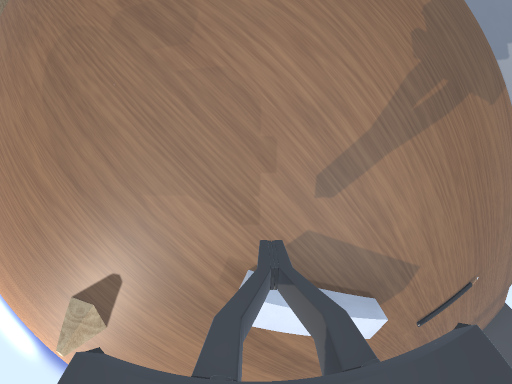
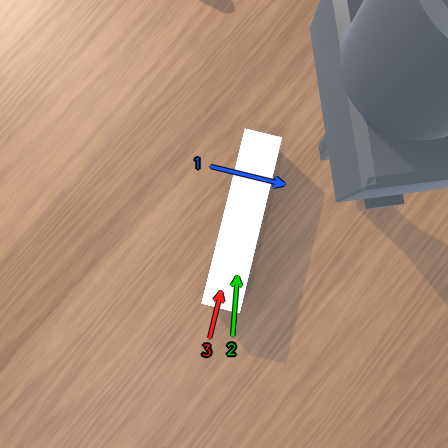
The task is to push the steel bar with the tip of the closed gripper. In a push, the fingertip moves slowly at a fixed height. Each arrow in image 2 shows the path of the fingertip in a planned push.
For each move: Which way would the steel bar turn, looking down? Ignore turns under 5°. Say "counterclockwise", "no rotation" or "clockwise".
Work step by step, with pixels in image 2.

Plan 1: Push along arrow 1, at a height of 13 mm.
Center of mass: [241, 220]
Path: [211, 166] to [283, 184]
Looking along the push, its line passes 38 mm left of the center of mass.
Pushing on the left turns it clockwise.
Answer: clockwise
